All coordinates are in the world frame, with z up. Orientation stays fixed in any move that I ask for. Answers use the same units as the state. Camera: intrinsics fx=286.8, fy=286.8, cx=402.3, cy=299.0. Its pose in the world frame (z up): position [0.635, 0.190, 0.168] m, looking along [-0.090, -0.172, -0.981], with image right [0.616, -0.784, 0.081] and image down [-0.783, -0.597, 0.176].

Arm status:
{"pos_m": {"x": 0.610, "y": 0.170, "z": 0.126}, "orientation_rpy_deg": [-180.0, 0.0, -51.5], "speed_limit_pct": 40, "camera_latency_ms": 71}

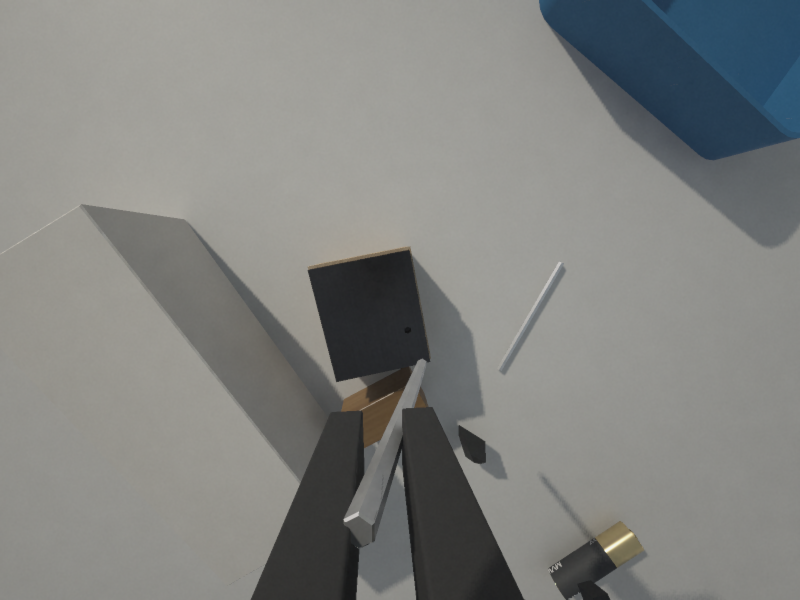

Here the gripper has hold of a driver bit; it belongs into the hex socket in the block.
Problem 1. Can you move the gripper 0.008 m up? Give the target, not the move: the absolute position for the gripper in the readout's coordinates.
{"x": 0.610, "y": 0.170, "z": 0.134}

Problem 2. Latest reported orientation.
[-180.0, 0.0, -51.5]

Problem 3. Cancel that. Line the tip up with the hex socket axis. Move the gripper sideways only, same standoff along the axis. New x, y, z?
{"x": 0.610, "y": 0.171, "z": 0.126}
